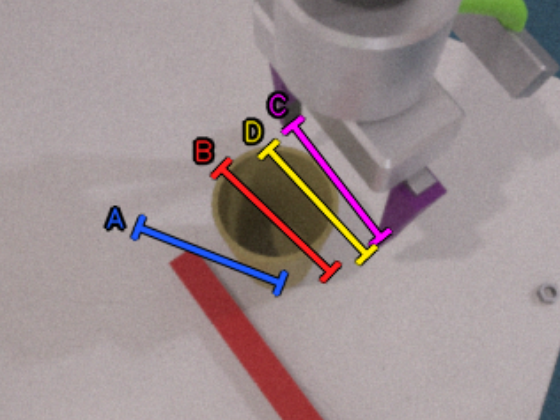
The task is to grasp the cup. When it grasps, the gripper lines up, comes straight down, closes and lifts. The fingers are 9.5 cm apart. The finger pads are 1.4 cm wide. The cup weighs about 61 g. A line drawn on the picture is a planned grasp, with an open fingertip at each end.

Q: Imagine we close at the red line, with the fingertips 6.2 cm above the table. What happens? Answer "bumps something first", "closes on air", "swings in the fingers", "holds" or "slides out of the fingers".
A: holds
